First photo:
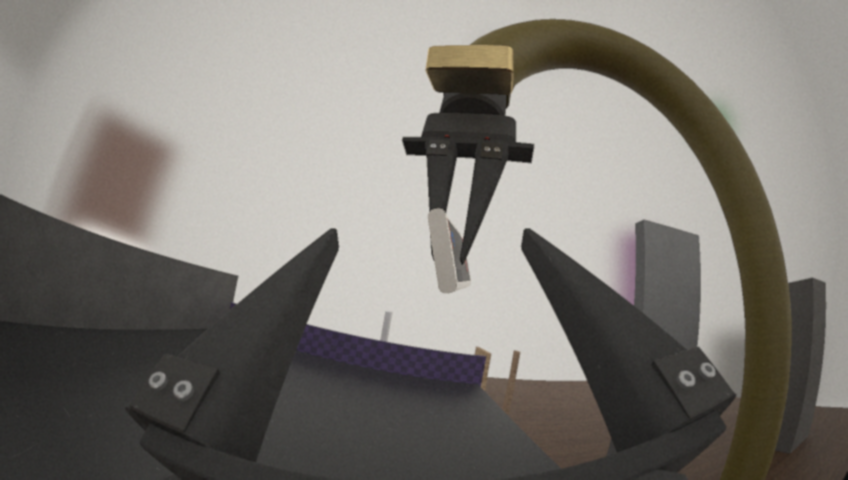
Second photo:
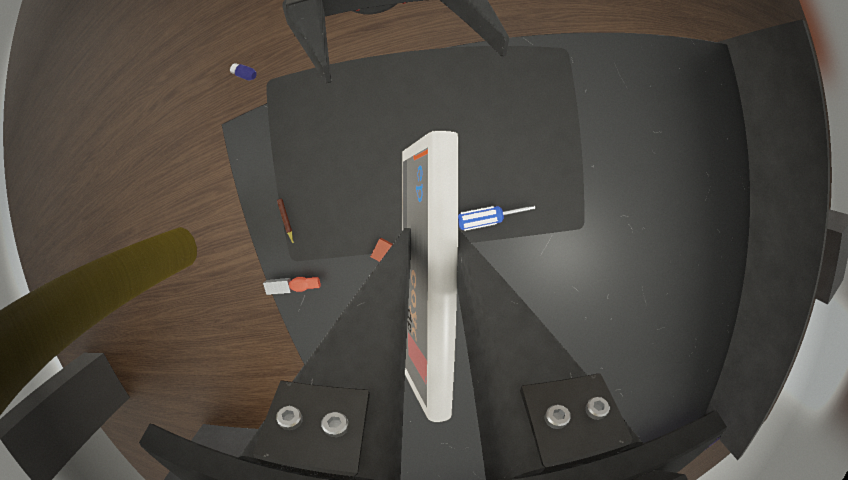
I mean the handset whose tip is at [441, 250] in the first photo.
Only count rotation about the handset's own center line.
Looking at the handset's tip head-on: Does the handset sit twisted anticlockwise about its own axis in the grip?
Yes
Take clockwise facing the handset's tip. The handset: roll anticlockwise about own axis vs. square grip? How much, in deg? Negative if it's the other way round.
17
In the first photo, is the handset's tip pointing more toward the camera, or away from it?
Toward
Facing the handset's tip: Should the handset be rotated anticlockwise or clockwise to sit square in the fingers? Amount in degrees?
Clockwise, 17°
